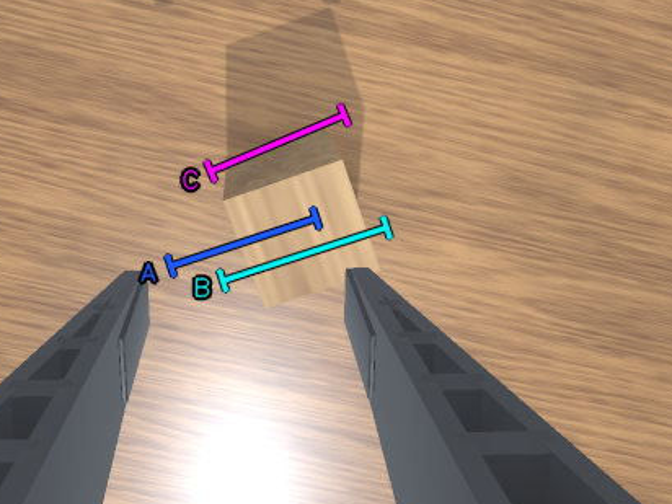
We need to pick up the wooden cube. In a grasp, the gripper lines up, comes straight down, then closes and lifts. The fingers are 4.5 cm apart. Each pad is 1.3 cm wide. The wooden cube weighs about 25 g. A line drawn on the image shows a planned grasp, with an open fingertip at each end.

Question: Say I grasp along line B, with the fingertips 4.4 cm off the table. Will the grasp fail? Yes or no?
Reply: Yes
